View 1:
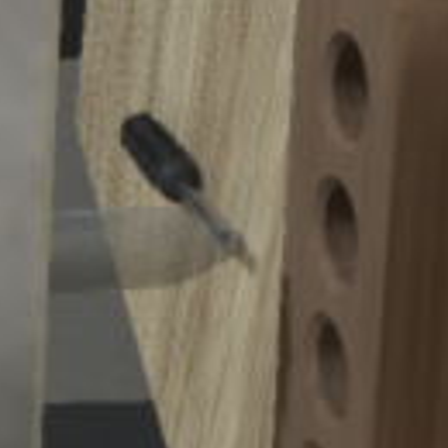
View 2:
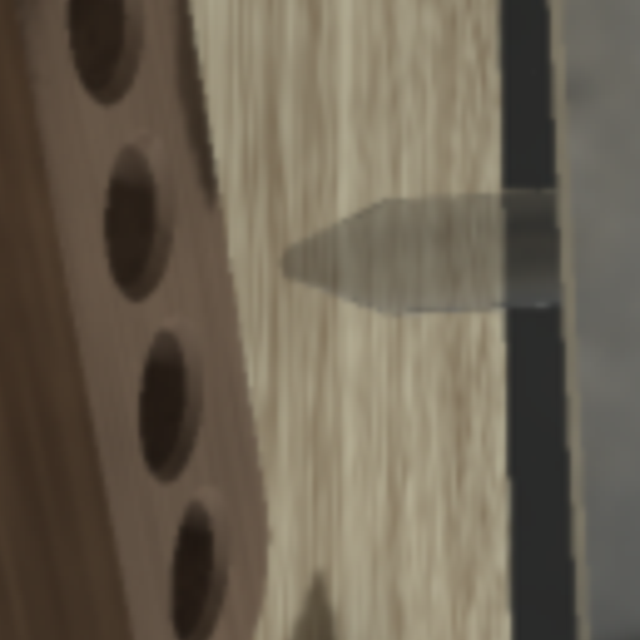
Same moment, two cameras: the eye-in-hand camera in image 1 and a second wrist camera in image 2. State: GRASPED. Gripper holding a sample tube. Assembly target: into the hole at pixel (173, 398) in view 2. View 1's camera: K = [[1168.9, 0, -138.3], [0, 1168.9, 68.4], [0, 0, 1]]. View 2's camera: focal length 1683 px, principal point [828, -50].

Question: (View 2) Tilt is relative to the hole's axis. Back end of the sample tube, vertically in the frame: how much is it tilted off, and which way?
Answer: 2°, up
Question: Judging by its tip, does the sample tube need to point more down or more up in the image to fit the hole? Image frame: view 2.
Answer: up
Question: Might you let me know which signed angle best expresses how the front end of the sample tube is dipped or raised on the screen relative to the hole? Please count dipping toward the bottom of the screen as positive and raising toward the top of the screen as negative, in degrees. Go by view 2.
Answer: +2°
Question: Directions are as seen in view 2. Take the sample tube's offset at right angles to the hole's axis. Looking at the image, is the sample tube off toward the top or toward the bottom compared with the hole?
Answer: It's off toward the top of the image.
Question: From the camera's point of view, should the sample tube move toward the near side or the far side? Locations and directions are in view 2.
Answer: Toward the near side.
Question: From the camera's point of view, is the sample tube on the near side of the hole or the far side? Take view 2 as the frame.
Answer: The far side.
